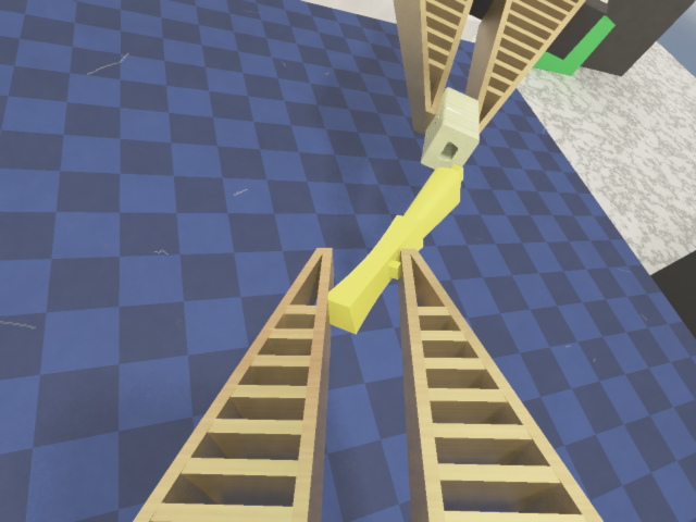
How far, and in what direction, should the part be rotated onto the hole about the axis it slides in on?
31 degrees clockwise
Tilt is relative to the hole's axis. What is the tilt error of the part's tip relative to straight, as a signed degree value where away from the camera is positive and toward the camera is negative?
+5°
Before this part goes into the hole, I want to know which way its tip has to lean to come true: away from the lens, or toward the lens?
Toward the lens
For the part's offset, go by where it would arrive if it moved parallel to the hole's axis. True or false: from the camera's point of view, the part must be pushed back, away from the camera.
False
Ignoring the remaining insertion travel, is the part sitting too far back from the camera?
Yes.
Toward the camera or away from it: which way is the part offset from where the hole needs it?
Away
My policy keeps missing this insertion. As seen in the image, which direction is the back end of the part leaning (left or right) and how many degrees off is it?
Left, 21 degrees
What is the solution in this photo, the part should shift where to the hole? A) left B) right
A
